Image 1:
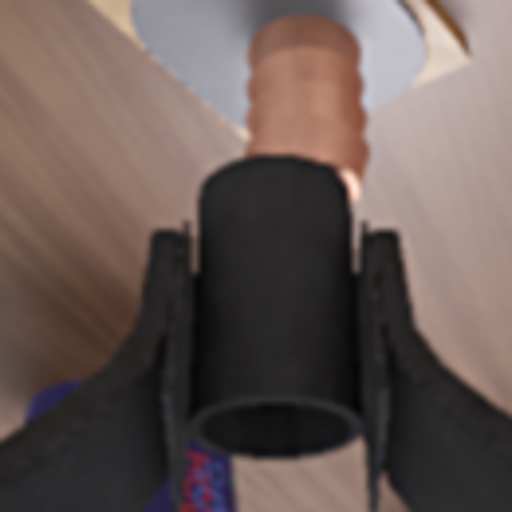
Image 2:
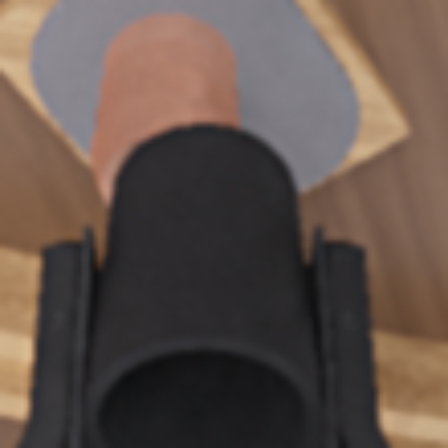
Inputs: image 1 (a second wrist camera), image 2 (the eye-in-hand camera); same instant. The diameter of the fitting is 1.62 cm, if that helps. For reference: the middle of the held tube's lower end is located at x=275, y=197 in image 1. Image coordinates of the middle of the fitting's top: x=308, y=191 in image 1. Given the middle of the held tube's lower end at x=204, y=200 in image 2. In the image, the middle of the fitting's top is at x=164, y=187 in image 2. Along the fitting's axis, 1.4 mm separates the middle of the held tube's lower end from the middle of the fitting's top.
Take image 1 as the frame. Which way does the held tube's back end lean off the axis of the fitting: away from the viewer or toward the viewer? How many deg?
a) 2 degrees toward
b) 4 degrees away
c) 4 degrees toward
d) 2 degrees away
d
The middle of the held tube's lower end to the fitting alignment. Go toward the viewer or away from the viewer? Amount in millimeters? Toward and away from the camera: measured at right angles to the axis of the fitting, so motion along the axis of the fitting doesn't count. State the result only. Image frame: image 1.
away, 0.7 mm
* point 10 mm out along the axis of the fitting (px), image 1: x=309, y=258
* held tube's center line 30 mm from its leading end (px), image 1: x=275, y=425
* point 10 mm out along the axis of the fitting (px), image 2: x=160, y=249
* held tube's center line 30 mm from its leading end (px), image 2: x=203, y=417
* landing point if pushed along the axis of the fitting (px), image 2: x=204, y=192
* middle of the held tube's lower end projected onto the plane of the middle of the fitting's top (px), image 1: x=275, y=188
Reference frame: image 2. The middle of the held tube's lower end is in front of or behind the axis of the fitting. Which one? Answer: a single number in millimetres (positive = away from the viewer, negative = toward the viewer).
0.5
